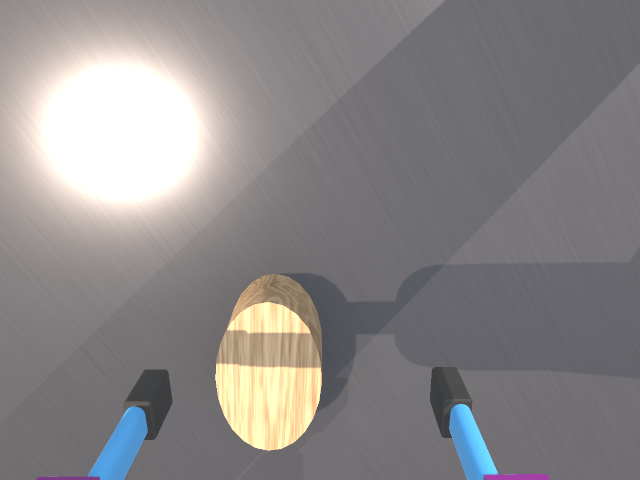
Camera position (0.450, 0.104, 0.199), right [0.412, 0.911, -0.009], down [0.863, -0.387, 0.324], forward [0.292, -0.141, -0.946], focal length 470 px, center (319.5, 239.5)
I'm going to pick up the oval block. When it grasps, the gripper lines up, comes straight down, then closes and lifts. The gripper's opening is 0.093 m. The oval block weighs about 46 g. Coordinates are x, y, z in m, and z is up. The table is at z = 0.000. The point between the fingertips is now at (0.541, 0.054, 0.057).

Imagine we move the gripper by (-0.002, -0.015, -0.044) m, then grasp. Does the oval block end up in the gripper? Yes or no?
Yes
